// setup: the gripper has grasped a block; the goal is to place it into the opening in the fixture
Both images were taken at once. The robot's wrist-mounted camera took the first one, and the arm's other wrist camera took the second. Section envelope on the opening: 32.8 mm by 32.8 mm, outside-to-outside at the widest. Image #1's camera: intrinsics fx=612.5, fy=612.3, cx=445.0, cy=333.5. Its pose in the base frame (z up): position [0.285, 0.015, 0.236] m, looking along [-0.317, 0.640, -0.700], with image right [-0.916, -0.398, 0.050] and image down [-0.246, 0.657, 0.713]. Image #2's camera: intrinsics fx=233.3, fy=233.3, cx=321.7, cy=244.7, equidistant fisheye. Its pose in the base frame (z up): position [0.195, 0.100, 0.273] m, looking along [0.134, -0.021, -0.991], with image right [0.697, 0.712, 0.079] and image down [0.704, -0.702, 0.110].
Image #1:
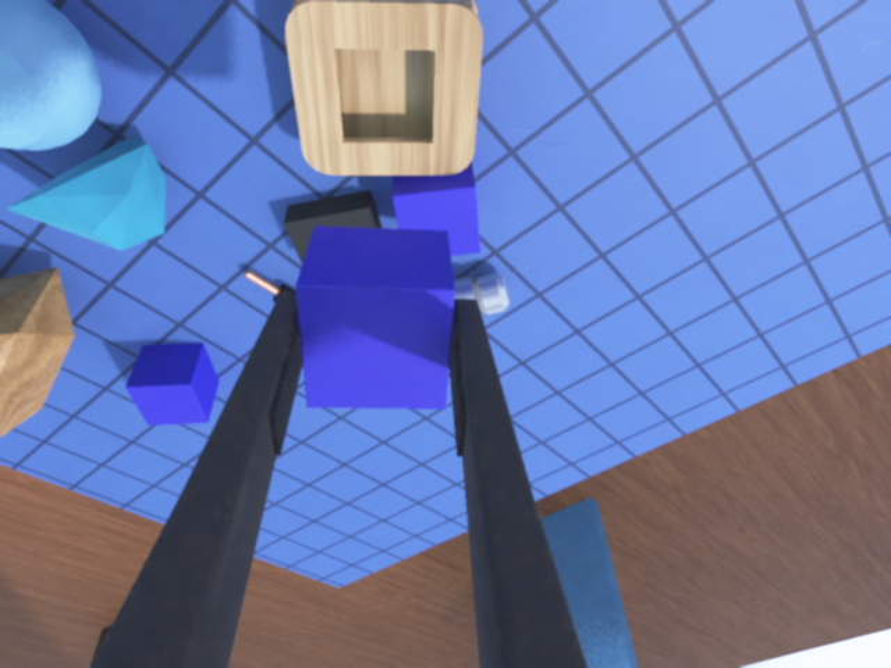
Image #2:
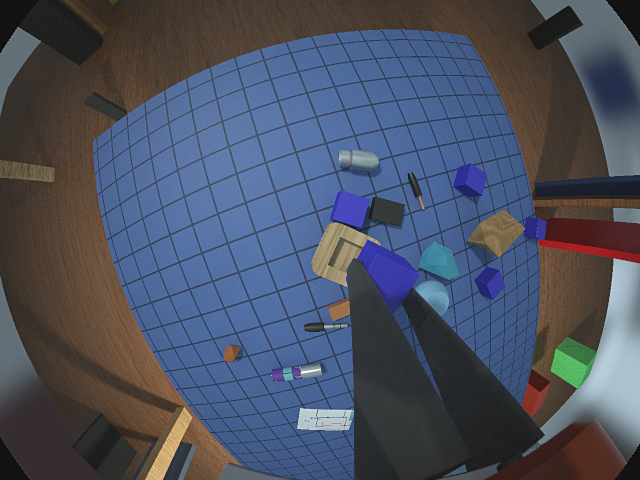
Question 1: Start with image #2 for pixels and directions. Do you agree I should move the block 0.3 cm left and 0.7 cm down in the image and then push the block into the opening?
Not yet. Tilt the block's back end 4° right and 11° up in the image, pivoting on its leading end. Then make that move, and slide it straight in.
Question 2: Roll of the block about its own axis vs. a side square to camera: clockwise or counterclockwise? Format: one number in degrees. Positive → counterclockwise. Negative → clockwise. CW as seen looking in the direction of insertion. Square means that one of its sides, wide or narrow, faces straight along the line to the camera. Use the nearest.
33
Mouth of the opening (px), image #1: [386, 98]
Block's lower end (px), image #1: [381, 285]
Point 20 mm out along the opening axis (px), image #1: [385, 126]
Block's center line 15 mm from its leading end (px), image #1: [379, 317]
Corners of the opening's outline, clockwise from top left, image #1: [334, 48], [435, 50], [433, 143], [342, 142]
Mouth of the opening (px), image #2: [347, 257]
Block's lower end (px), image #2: [375, 268]
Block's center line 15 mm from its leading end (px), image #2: [380, 277]
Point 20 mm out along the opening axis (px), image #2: [351, 260]
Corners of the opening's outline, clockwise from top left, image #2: [340, 236], [367, 249], [354, 276], [327, 265]
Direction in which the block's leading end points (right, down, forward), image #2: [0.00, -0.30, 0.95]
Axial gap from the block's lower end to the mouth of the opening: 9.0 cm
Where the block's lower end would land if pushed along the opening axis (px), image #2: [350, 250]
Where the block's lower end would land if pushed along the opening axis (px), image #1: [387, 118]
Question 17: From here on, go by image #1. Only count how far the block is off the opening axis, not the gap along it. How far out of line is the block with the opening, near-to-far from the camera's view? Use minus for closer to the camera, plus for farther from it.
+7 mm
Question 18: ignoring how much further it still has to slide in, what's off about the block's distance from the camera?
it's too far
